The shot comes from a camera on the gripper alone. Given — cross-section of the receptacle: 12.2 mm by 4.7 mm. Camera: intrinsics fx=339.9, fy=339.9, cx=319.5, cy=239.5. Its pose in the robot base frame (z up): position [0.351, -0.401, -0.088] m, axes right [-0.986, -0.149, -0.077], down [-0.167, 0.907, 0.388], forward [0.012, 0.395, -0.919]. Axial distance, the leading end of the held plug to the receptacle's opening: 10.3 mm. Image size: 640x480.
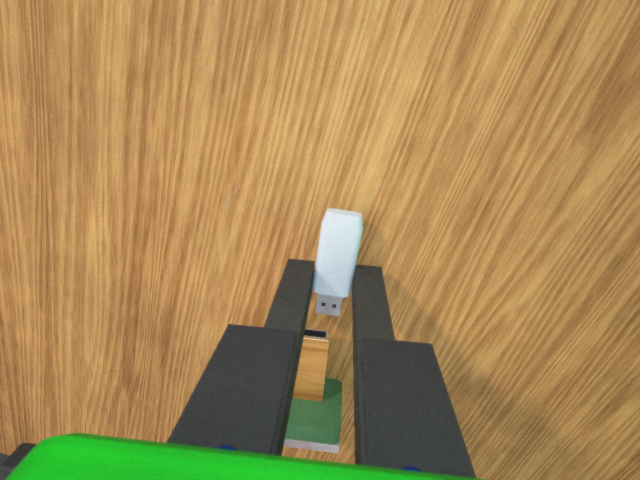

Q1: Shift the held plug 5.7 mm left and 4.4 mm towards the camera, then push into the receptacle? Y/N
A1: No. Tilt the held plug's tail end 3° left, pivoting on its leading end. Then make that move, and slide it straight in.
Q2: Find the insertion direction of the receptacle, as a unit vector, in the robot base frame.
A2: [-0.07, 1.00, 0.00]
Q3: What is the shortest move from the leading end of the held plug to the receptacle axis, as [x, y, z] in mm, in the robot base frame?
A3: [5.6, 0.4, 4.5]
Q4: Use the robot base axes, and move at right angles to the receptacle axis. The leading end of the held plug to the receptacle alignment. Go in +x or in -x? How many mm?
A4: +x, 5.6 mm
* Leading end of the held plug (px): [327, 312]
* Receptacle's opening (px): [313, 333]
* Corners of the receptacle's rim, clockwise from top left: [302, 329], [326, 331], [325, 337], [300, 335]
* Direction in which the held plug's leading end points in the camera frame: [-0.14, 0.91, 0.38]
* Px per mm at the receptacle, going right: 2.0
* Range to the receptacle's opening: 17.5 cm
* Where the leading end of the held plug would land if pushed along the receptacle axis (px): [325, 329]
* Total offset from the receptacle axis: 7.2 mm
